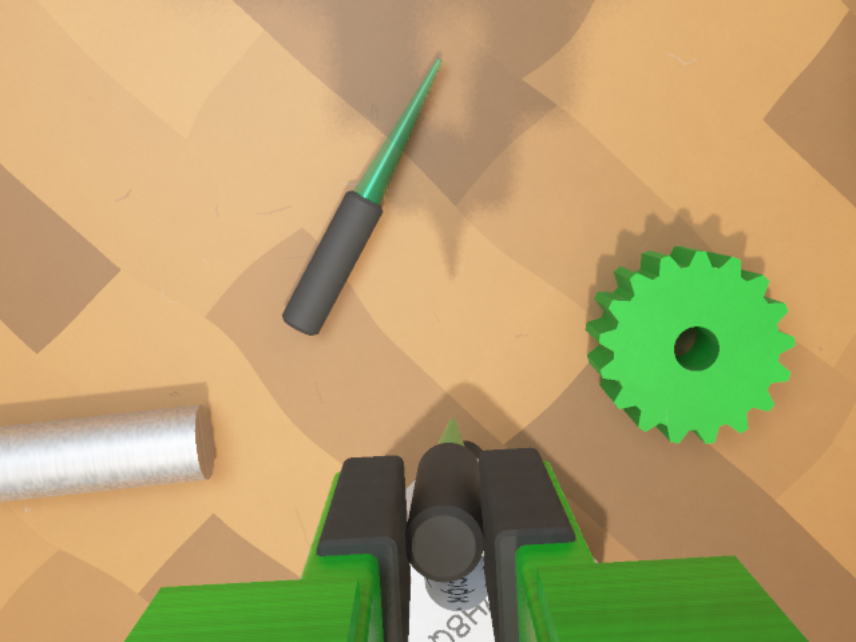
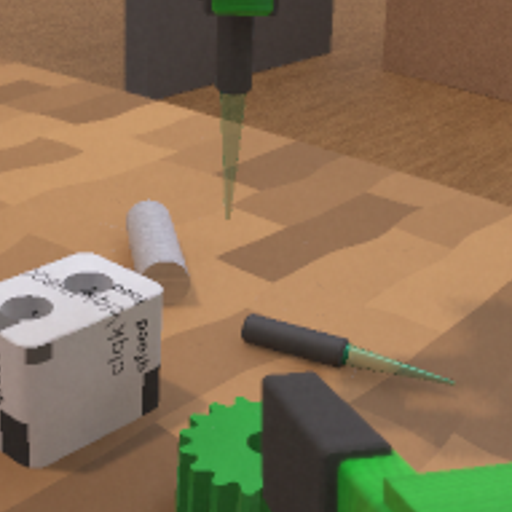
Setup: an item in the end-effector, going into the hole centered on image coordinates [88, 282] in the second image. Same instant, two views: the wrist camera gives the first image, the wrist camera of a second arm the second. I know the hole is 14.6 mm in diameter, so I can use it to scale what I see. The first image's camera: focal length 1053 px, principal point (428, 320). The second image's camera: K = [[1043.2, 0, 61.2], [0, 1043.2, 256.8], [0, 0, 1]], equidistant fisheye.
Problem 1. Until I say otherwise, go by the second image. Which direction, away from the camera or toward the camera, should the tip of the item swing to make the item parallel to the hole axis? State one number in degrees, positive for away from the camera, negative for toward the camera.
2

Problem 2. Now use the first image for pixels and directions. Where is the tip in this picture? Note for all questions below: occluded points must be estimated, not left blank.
(452, 422)

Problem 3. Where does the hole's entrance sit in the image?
(458, 578)

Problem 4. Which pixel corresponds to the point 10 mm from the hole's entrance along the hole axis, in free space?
(459, 596)

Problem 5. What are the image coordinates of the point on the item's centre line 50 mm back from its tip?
(447, 496)

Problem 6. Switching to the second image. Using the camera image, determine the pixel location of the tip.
(227, 219)

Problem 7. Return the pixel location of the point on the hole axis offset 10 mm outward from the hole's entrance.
(88, 250)

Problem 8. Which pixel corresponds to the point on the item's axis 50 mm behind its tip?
(235, 41)

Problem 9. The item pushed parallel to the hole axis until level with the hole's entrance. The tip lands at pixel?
(223, 283)

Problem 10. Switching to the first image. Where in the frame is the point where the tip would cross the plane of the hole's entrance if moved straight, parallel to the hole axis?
(451, 401)

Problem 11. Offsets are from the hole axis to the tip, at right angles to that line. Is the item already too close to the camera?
Yes

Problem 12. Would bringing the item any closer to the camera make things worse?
Yes
